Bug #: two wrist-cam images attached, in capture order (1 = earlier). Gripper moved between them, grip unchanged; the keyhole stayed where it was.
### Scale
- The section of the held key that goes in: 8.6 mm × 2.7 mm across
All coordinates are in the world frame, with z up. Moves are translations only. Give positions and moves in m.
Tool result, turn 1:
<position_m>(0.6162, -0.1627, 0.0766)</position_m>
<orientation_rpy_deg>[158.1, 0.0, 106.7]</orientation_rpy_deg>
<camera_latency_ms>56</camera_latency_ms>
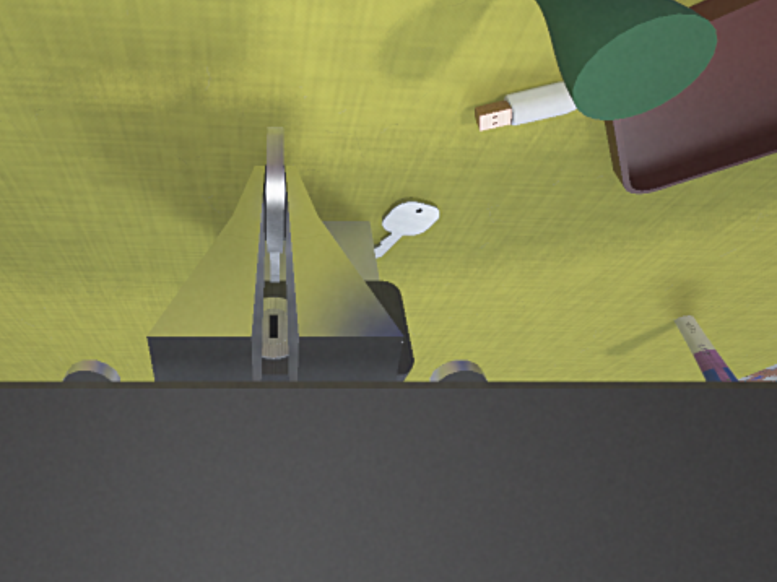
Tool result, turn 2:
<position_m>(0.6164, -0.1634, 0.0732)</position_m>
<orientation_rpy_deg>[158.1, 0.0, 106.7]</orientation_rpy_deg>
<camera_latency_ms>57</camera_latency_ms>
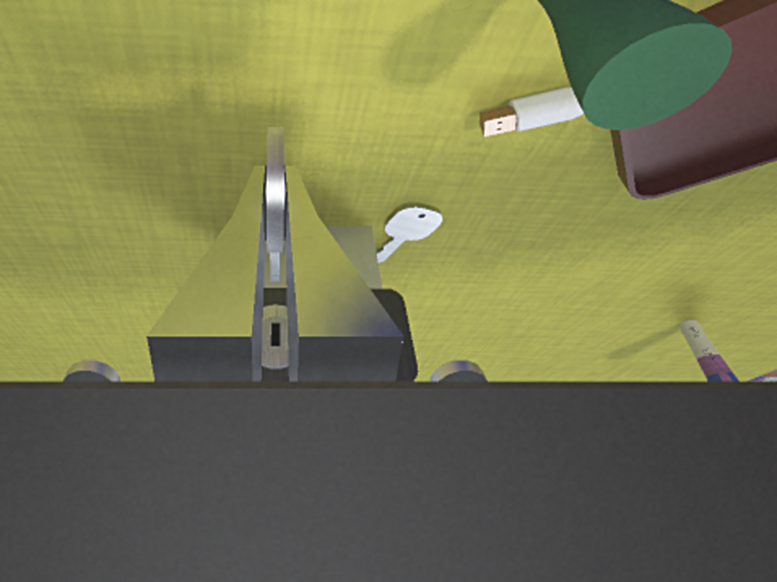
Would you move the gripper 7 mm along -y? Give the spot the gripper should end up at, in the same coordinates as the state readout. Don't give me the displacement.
(0.6164, -0.1704, 0.0732)

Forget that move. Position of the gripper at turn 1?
(0.6162, -0.1627, 0.0766)
